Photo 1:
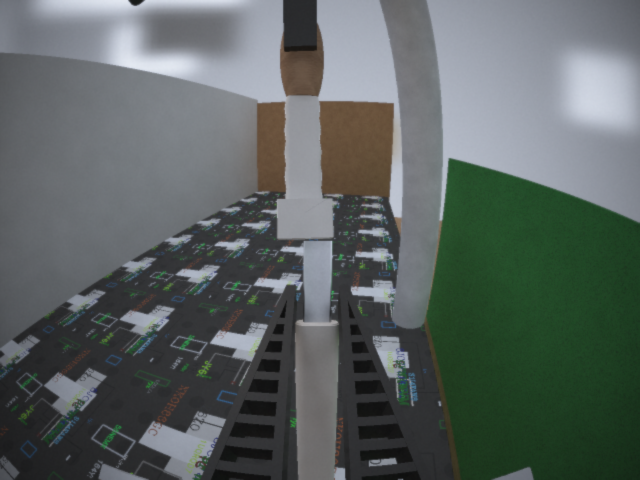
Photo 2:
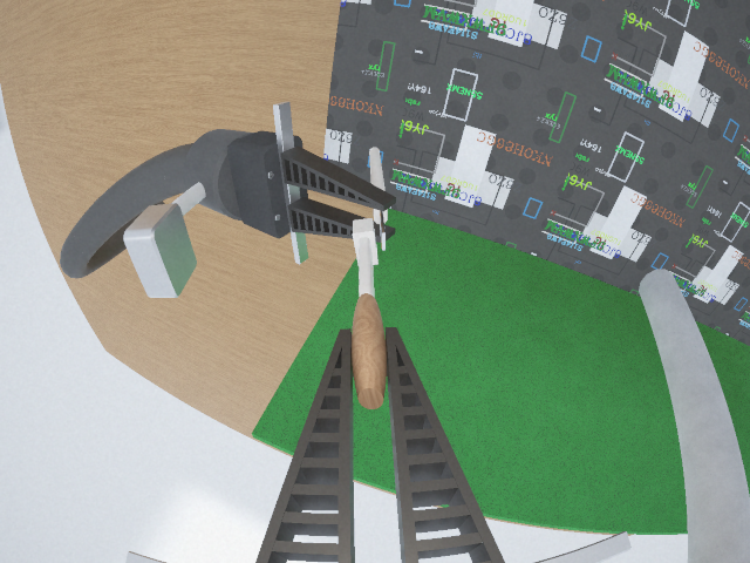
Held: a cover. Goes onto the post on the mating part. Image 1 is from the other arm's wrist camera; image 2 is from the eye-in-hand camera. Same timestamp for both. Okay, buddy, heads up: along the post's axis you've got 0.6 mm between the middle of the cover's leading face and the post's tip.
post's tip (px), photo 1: (318, 240)
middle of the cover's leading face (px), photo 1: (304, 239)
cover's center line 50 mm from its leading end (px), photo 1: (302, 113)
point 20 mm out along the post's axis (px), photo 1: (318, 192)
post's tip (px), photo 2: (383, 241)
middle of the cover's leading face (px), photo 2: (365, 235)
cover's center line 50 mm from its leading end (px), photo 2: (367, 294)
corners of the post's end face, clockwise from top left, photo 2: (381, 232), (385, 232), (385, 250), (381, 250)
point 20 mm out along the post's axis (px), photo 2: (385, 263)
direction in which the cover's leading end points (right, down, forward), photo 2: [-0.05, -0.60, 0.80]
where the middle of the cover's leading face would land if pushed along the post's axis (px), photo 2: (365, 234)
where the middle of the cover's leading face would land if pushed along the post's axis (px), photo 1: (304, 240)
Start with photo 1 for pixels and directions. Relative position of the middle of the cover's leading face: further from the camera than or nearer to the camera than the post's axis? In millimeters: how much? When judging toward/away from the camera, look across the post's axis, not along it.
nearer, 9.9 mm
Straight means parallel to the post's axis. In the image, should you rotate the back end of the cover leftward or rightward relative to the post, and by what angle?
Rightward, 2°
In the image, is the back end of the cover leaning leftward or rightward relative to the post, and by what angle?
Leftward, 2°
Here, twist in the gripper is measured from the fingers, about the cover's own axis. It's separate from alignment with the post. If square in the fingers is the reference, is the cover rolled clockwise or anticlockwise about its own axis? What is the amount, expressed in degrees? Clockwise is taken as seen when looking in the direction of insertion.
anticlockwise, 7°
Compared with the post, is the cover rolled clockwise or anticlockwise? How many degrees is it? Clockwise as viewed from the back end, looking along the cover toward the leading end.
anticlockwise, 7°
